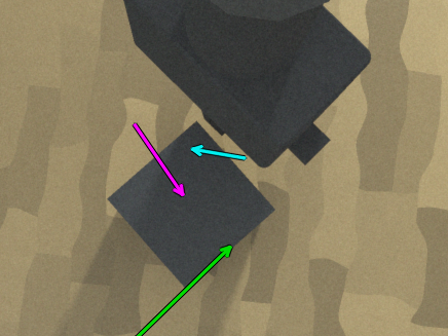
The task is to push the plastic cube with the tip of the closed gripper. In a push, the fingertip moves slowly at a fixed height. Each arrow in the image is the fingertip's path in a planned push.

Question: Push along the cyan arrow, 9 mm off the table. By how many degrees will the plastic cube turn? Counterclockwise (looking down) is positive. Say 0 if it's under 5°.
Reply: 23

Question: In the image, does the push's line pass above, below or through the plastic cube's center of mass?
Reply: Above it

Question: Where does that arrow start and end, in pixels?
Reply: From (244, 158) to (192, 149)
